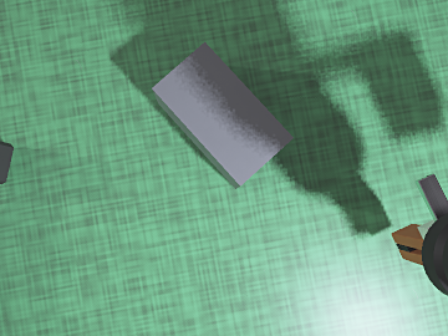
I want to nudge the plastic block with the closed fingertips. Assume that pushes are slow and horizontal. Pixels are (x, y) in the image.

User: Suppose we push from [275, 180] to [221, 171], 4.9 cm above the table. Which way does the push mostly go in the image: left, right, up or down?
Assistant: left

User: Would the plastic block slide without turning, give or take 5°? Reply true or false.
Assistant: false
